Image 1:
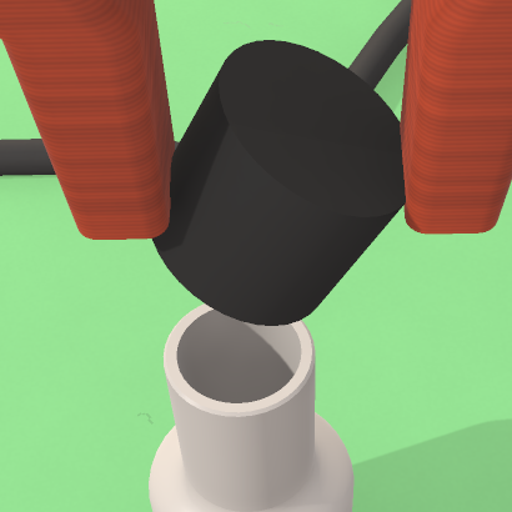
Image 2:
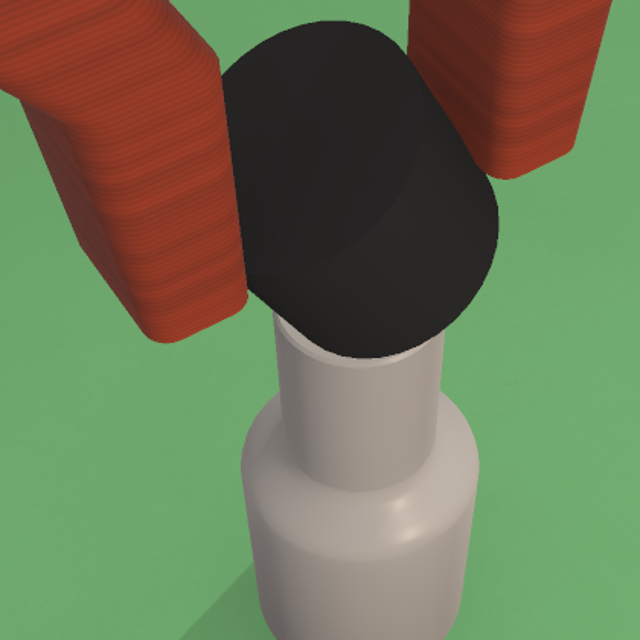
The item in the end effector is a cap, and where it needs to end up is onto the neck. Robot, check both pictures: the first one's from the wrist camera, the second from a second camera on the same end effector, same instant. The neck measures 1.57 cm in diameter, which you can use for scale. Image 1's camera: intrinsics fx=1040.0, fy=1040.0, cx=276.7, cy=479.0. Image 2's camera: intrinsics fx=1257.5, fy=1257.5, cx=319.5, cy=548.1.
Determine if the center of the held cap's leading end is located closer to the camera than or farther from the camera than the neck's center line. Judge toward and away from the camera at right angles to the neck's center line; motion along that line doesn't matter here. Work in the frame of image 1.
Farther
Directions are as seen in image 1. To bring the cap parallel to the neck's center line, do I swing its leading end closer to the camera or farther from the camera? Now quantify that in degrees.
Closer, 3.1 degrees
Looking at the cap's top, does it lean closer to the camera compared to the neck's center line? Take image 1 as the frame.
Yes
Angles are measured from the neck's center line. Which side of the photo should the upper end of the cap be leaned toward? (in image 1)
The left.
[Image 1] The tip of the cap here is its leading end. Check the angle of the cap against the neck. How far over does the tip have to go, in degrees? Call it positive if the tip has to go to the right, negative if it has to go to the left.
+28.8°
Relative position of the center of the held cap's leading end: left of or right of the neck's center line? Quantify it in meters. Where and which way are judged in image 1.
Right, 0.001 m
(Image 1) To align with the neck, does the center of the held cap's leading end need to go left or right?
Left
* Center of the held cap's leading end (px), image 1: (239, 244)
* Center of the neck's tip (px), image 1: (239, 352)
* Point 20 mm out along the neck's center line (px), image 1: (225, 208)
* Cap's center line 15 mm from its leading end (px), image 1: (315, 134)
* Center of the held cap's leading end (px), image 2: (385, 247)
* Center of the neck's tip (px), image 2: (359, 297)
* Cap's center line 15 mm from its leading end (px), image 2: (301, 153)
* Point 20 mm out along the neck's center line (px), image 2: (359, 115)
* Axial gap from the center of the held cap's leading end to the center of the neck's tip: 0.011 m
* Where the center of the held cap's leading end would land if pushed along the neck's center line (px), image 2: (383, 334)
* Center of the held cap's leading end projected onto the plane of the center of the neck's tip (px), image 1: (245, 315)
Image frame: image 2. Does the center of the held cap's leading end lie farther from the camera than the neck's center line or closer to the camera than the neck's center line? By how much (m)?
Closer, 0.004 m
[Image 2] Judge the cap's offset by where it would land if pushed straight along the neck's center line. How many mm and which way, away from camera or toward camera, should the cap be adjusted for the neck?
4 mm away from the camera.
